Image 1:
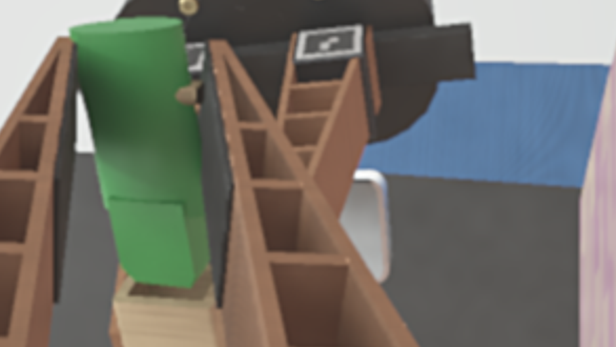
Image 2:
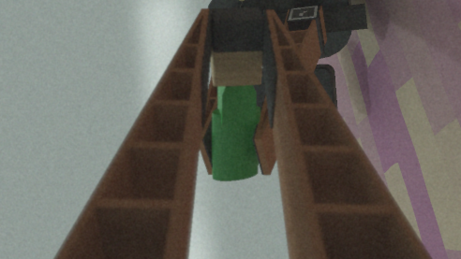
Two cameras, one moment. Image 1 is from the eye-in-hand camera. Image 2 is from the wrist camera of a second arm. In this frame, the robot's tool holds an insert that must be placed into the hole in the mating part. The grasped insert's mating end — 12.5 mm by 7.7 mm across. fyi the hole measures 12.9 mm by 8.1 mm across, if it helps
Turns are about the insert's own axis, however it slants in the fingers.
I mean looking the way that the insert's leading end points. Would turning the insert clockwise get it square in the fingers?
no
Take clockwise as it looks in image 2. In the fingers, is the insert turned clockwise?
no
